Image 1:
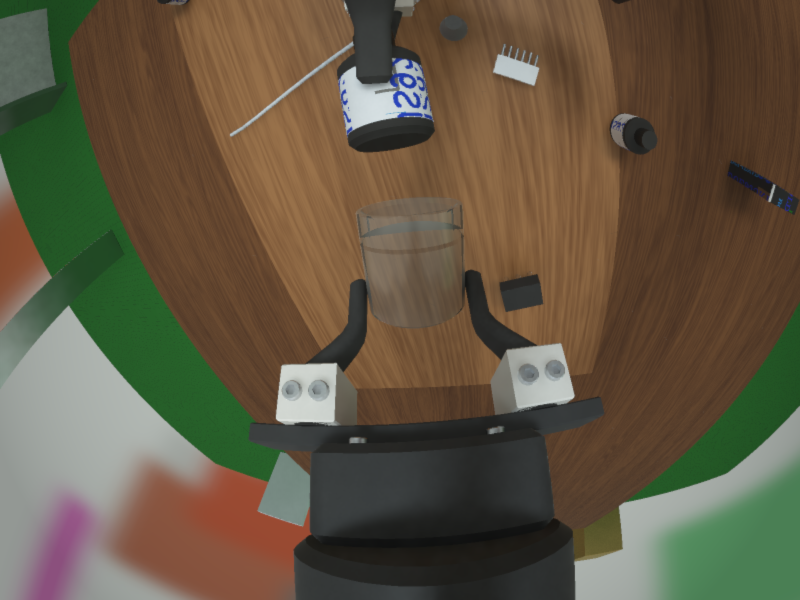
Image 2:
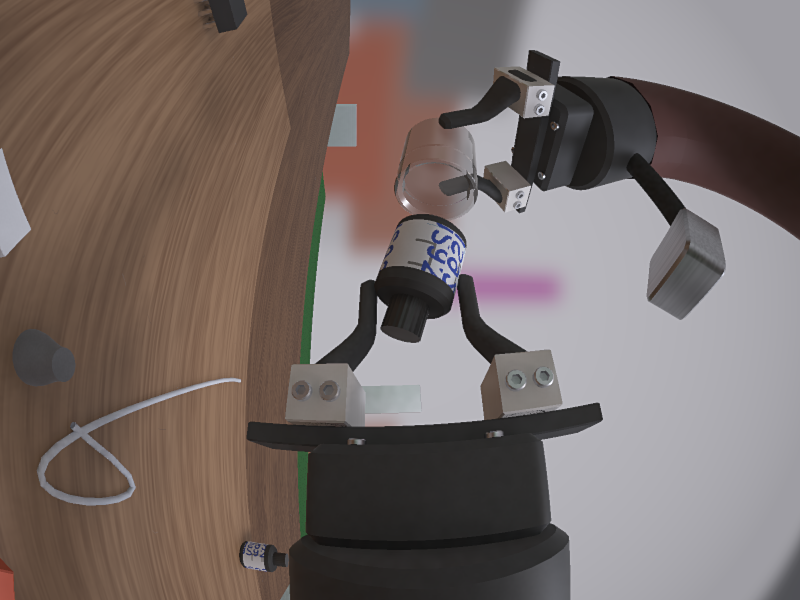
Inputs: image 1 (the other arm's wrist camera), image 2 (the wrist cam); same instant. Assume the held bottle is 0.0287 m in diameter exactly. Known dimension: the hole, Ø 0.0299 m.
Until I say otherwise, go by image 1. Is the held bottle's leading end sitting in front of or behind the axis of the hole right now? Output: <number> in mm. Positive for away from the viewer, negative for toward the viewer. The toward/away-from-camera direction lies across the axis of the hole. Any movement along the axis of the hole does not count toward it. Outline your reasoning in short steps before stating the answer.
Image 1: leading end at (392, 143), hole at (408, 205)
Image 2: leading end at (432, 234), hole at (435, 193)
Let g be the gap along the axis, d the offset away from image 1's camera, and s the offset to the right in image 1
s ≈ -3.3 mm
In image 1 it looks 21.4 mm out along the axis: 0.99 g + 0.17 d = 21.4
In image 2 it looks 0.4 mm across the axis (right is positive): -1.0 d - 0.09 s = 0.4
Solving: g = 21.6 mm, d = -0.1 mm
=> -0.1

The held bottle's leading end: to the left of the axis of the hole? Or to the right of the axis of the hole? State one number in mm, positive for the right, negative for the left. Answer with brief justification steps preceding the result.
Leading end at (392, 143), hole at (408, 205)
Gap along the axis ≈ 21.8 mm
Pushed straight in, it lands at (399, 206)
Its miss has a component of 9.7 px to the left
Scale that way ≈ 2.93 px/mm
Offset = 9.7 / 2.93 = 3.3 mm
=> -3.3

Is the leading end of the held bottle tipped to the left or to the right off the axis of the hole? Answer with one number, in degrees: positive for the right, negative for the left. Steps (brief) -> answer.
Leading end at (392, 143)
20 mm back along its center line: (383, 89)
If it were straight, that would be at (386, 86)
The difference has a component of 4.2 px to the left
At about 3.04 px/mm, that's 4.2 / 3.04 = 1.4 mm
Its tail end leans asin(1.4 / 20) = 4° that way, so its leading end points to the right
=> +4

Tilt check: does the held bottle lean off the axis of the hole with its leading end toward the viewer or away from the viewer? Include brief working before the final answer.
If it were straight, the held bottle would be seen about 92° from end-on
It's seen about 102° from end-on
Its tail end leans 102 - 92 = 10° away from the viewer, so its leading end points toward the viewer
=> Toward

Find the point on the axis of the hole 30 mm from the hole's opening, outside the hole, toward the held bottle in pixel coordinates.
(400, 118)

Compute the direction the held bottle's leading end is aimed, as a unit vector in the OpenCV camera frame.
[0.17, 0.94, 0.29]

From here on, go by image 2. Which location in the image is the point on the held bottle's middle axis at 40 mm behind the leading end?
(402, 326)

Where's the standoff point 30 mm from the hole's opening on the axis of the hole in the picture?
(430, 245)

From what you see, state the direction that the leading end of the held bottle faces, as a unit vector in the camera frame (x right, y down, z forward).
[0.30, -0.87, 0.39]

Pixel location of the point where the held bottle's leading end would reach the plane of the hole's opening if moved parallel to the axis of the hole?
(435, 198)

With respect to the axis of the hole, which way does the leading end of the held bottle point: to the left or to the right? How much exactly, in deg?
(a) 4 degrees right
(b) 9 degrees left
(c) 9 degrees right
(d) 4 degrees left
c
